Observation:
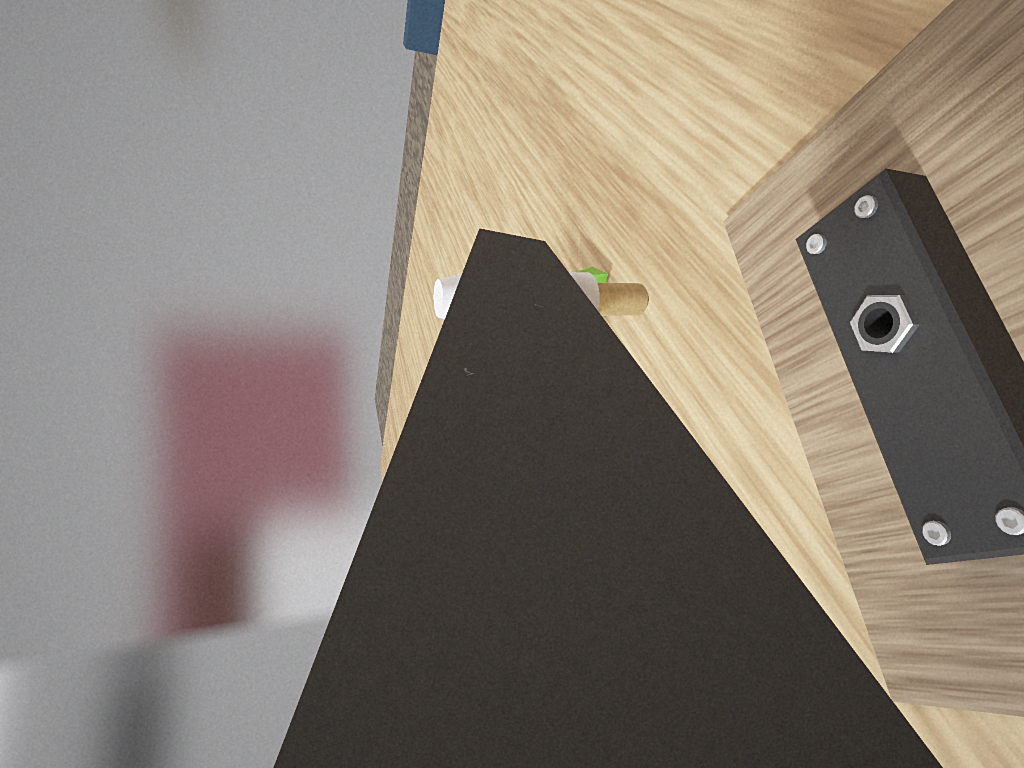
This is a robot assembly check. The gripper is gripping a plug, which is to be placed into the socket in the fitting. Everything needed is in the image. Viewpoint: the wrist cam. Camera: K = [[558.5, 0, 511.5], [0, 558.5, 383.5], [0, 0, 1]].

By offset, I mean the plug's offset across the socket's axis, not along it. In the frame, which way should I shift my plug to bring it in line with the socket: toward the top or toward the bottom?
bottom

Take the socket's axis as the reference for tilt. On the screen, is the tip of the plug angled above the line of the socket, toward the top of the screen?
Yes

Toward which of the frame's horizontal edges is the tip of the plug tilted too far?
Toward the top edge

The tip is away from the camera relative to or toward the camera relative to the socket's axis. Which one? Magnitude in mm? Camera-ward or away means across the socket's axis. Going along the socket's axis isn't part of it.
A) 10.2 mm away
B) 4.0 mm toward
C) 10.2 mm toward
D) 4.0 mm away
D

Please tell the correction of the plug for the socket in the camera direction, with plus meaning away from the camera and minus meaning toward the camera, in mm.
-4.0 mm
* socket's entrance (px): [878, 323]
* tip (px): [642, 299]
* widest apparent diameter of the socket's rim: 31 px
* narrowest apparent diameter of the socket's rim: 28 px
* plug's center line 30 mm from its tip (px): [476, 298]
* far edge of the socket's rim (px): [864, 322]
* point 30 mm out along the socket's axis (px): [765, 319]
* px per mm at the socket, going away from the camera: 4.8
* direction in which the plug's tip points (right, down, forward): [0.93, -0.05, 0.37]
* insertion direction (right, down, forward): [0.93, -0.02, 0.37]
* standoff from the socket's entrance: 54.1 mm
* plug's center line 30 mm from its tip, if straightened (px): [476, 292]
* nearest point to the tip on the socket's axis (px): [655, 316]
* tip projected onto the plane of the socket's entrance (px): [861, 309]
